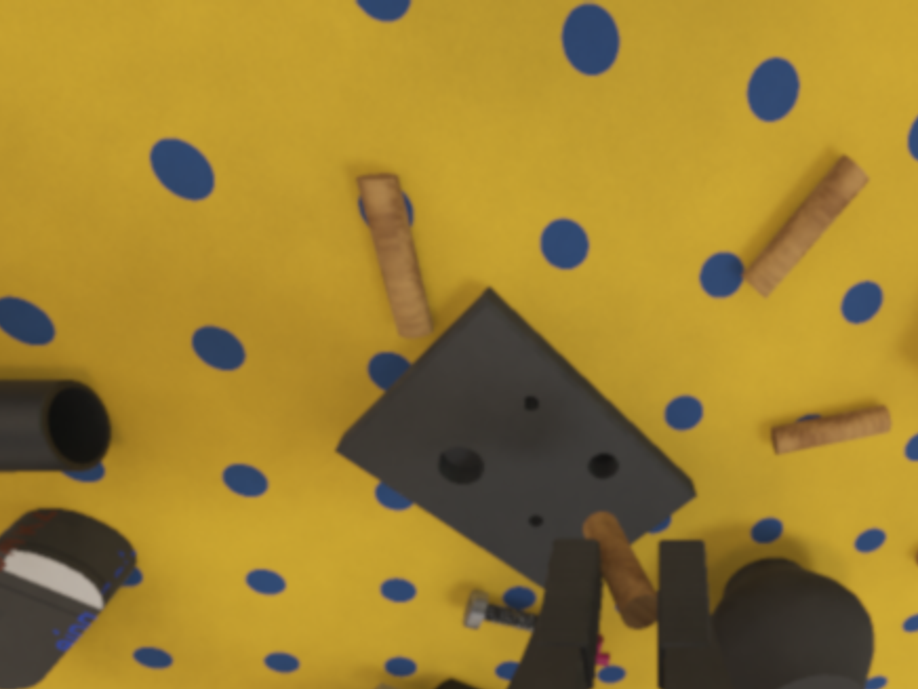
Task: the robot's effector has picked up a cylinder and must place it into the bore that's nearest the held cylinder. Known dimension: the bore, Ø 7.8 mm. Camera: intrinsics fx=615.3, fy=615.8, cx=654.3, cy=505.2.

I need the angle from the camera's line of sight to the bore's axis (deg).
33.7°
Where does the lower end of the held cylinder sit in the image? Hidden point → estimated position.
[600, 527]
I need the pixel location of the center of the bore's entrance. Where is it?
[603, 466]
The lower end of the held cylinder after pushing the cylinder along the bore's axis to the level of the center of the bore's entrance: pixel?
[594, 458]
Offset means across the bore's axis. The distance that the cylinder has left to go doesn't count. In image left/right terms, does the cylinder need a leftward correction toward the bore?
No
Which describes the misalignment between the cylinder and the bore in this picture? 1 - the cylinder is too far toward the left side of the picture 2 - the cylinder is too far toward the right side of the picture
1
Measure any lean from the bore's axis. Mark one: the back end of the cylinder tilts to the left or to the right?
right
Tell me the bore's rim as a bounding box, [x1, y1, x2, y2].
[587, 453, 619, 479]
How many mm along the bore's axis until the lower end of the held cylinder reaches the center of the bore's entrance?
27.1 mm
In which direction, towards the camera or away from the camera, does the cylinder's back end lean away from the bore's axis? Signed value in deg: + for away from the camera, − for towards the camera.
-7.7
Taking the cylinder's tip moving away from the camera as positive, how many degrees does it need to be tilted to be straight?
-7.7°
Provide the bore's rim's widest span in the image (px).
31 px
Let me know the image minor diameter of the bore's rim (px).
26 px
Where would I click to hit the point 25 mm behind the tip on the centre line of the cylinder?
[634, 596]
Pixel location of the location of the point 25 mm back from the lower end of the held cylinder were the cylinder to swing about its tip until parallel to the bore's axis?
[608, 615]
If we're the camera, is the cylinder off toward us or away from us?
toward us
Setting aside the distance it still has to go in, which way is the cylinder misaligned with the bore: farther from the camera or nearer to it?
Nearer
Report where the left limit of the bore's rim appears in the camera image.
[587, 467]
